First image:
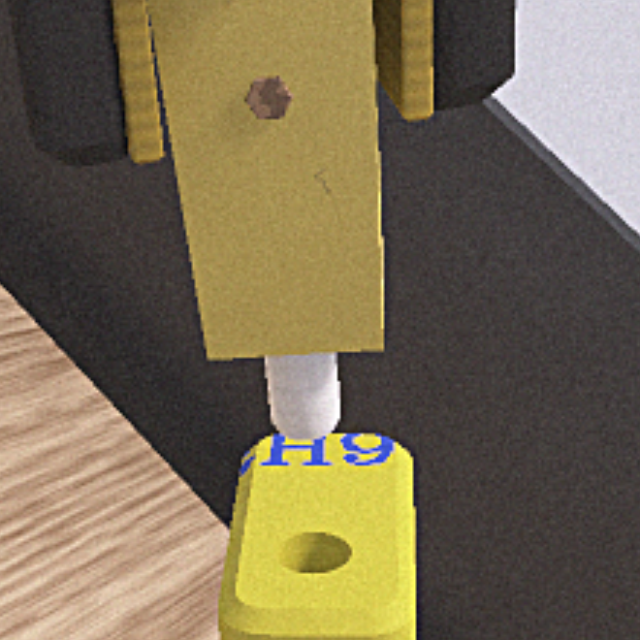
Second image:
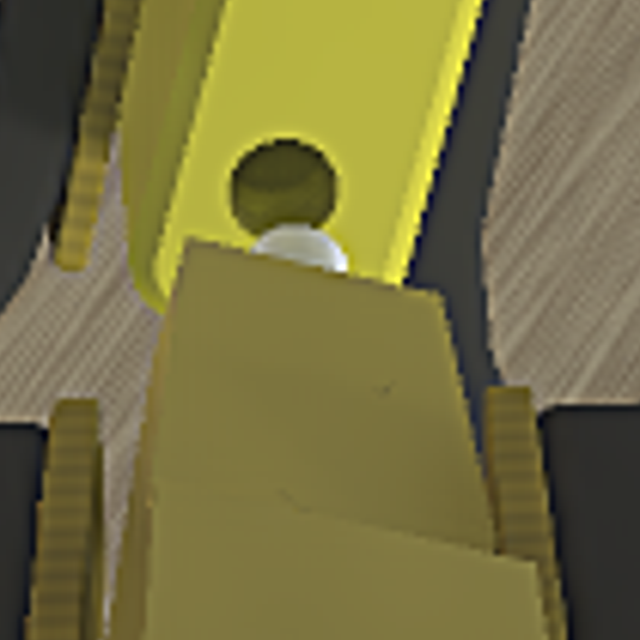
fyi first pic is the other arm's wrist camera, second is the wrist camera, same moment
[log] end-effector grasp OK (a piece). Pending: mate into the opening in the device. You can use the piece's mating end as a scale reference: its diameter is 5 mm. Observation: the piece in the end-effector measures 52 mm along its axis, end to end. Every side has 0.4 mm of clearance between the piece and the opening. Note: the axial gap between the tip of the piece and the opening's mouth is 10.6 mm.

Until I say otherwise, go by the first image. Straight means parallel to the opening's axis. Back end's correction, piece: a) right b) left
a
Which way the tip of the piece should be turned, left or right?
It should be turned to the left.
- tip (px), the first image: [307, 426]
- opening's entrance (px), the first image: [313, 552]
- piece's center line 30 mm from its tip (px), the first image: [266, 19]
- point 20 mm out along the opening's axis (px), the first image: [309, 308]
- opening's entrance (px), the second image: [283, 191]
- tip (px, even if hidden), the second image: [294, 266]
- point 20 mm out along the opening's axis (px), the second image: [316, 348]
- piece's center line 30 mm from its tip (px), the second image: [301, 559]
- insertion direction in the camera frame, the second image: [-0.13, -0.18, 0.98]
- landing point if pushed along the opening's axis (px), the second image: [278, 188]
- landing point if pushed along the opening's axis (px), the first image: [309, 551]
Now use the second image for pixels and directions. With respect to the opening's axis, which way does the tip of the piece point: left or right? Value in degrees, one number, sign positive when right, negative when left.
4
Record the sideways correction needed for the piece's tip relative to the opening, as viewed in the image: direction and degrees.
Left, 4°
